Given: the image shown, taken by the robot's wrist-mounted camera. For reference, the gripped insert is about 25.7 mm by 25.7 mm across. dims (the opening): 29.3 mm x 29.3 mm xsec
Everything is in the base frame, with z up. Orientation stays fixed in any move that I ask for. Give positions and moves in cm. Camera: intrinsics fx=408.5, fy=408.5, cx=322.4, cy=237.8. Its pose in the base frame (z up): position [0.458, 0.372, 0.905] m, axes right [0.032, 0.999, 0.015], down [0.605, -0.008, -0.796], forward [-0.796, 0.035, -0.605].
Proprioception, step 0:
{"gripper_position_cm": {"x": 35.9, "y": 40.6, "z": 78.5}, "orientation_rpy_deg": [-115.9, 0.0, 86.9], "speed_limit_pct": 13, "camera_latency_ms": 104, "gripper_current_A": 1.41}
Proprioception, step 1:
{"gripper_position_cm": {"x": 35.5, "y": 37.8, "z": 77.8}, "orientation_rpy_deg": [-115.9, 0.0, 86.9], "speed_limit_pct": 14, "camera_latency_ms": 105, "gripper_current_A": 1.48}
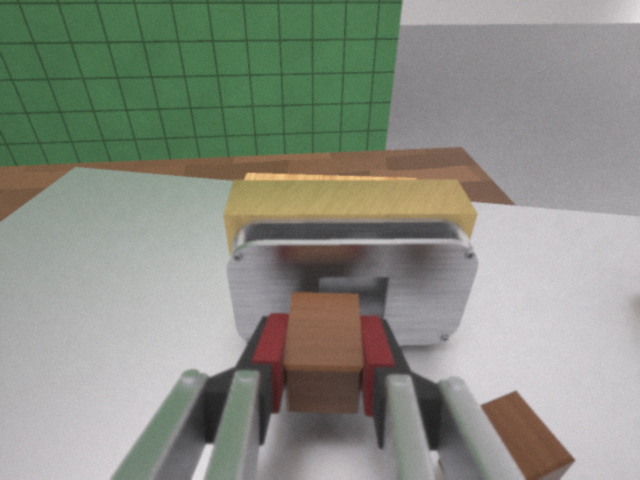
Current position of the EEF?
{"x": 35.5, "y": 37.8, "z": 77.8}
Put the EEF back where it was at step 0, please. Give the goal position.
{"x": 35.9, "y": 40.6, "z": 78.5}
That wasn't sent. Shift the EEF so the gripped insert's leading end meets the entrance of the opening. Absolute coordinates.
{"x": 34.5, "y": 39.1, "z": 77.4}
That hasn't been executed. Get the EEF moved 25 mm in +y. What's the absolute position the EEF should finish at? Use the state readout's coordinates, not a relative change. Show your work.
Now at {"x": 35.5, "y": 37.8, "z": 77.8}
Move by {"x": 0.0, "y": 2.5, "z": 0.0}
x: 35.5 + 0.0 = 35.5
y: 37.8 + 2.5 = 40.3
z: 77.8 + 0.0 = 77.8
Final answer: {"x": 35.5, "y": 40.3, "z": 77.8}
